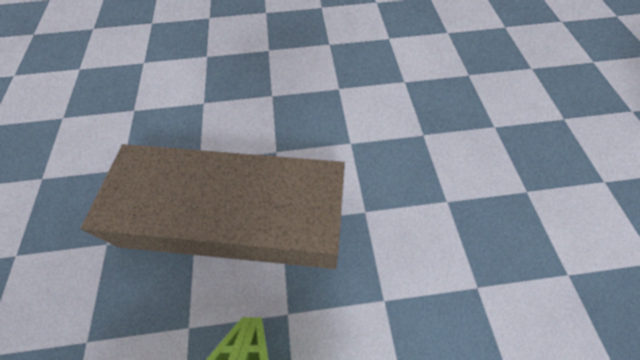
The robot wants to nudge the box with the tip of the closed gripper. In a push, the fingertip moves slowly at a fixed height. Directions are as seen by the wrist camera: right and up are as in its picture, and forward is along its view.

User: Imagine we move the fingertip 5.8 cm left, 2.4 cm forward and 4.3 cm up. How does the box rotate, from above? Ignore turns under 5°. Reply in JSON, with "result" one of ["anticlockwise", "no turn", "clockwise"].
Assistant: {"result": "clockwise"}
